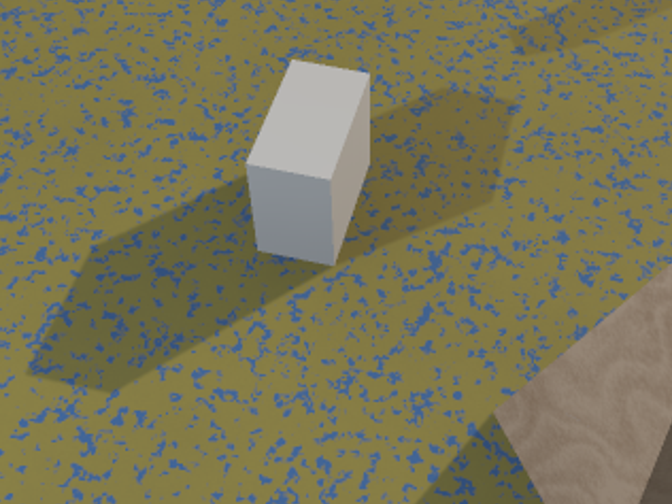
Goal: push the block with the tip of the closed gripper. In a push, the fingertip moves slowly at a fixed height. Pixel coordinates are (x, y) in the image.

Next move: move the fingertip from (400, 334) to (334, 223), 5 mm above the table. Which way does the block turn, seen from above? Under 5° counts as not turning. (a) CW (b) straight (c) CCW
a
